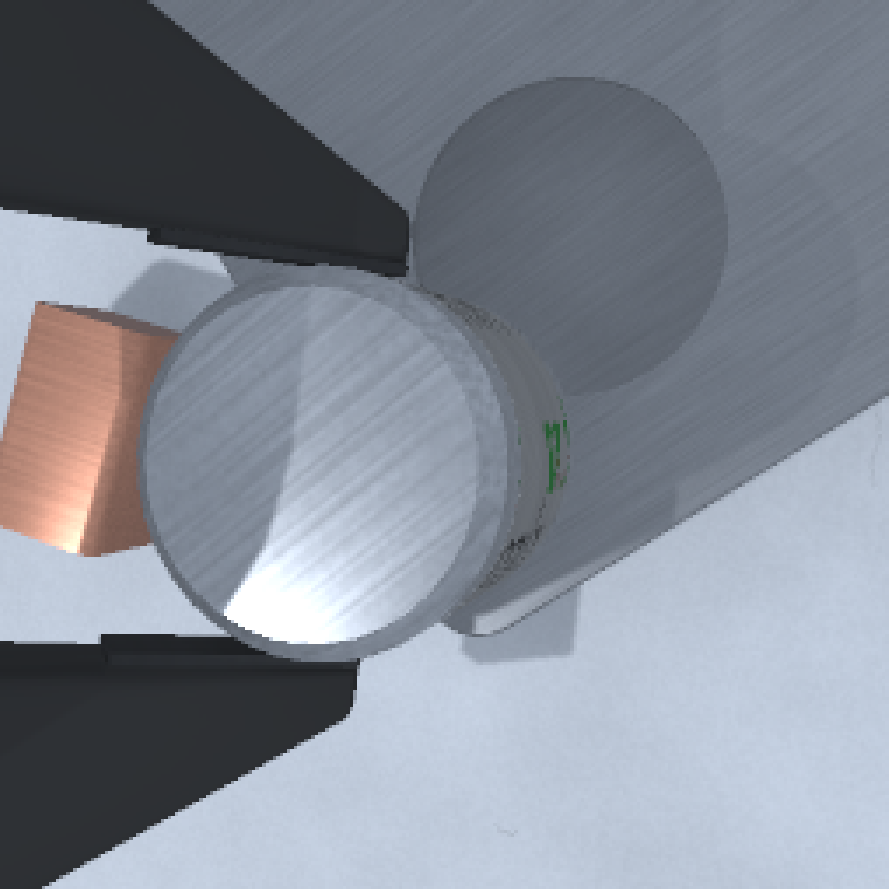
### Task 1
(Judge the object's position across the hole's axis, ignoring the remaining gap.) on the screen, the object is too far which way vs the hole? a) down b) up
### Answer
a
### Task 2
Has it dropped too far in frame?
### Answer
Yes
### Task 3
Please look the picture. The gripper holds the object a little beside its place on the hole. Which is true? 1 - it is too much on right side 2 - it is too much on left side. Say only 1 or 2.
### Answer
2
